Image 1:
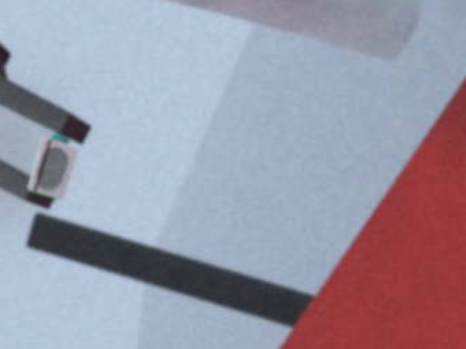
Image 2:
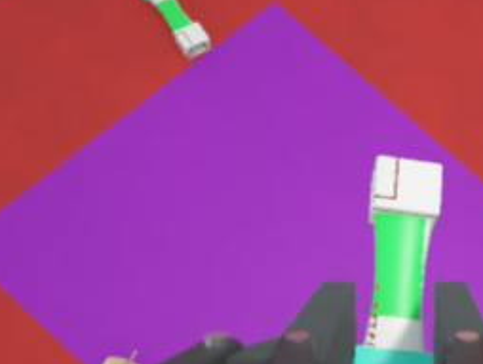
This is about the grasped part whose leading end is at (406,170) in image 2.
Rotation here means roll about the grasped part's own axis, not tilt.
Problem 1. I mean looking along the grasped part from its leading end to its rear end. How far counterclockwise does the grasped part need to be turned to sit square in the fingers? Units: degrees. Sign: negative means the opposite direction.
-11
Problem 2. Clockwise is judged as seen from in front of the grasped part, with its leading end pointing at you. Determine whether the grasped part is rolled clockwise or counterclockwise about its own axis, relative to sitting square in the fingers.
Counterclockwise
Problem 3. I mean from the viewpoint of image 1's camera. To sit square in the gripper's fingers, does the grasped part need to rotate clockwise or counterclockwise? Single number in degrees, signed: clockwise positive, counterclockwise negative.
11
